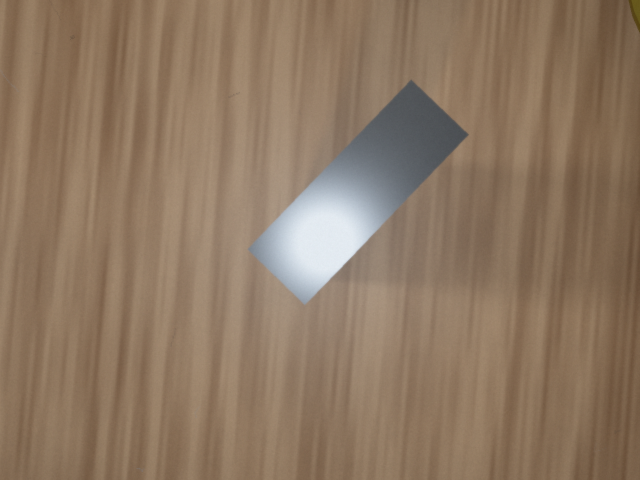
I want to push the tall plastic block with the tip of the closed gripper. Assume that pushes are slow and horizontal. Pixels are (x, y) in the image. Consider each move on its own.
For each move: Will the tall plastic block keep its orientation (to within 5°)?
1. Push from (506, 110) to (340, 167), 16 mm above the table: No
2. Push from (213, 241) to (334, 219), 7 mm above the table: No
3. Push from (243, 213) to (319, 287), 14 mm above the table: No
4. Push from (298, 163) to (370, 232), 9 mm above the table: No
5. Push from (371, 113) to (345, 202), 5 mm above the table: No
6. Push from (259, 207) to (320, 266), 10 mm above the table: No
